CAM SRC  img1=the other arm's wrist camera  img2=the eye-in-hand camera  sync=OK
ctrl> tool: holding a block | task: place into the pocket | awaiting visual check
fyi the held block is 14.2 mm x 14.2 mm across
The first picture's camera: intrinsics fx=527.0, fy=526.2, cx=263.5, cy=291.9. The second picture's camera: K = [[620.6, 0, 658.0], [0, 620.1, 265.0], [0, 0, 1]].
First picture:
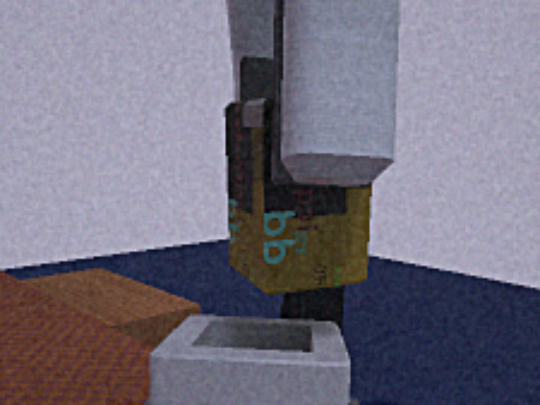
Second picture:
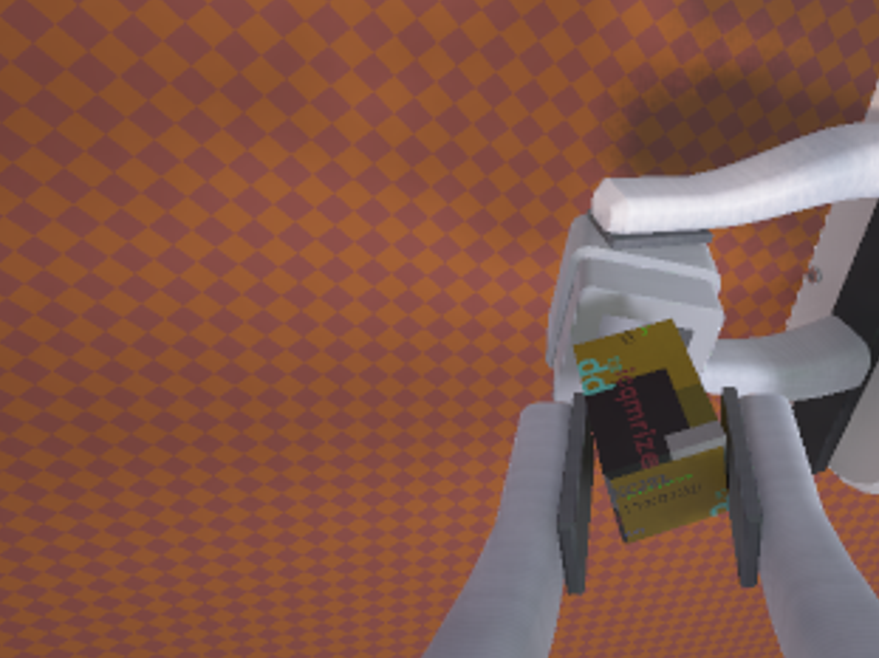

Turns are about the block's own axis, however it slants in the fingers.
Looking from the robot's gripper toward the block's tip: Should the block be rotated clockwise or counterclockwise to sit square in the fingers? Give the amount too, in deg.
6 degrees clockwise

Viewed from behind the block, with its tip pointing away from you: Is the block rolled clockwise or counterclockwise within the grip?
Counterclockwise
